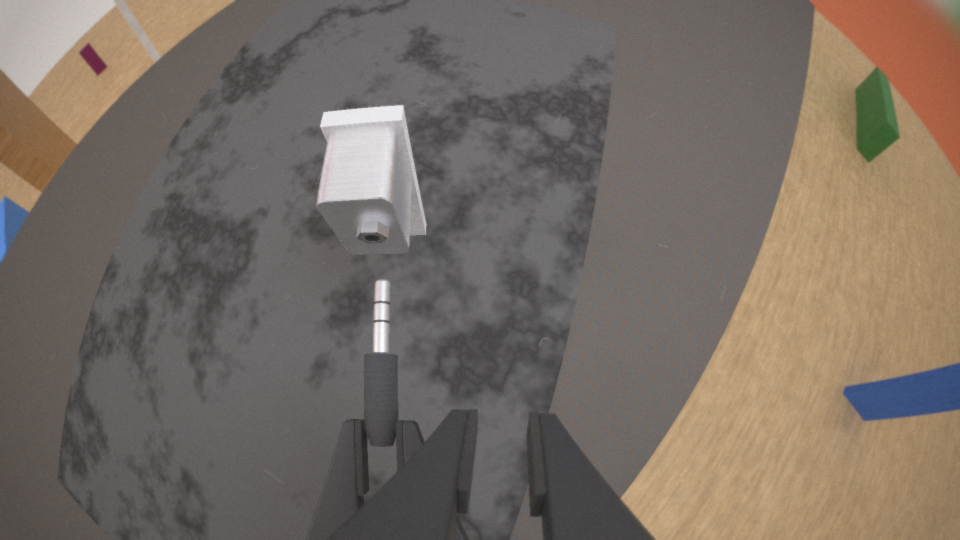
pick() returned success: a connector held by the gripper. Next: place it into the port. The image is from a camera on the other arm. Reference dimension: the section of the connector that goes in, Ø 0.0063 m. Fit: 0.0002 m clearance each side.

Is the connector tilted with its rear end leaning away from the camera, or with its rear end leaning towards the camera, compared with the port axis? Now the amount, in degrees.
0°
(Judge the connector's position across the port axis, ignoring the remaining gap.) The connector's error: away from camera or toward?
Toward the camera.
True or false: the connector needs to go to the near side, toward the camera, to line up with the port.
False
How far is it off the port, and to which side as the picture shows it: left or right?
5.4 mm to the right
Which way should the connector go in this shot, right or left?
It should go left.
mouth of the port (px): (372, 238)
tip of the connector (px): (382, 281)
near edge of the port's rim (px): (372, 234)
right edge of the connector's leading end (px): (388, 281)
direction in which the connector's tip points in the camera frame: [-0.04, -0.95, 0.32]
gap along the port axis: 19.6 mm
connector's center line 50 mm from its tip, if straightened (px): (381, 406)
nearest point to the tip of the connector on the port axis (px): (369, 282)
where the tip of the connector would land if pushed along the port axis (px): (384, 236)
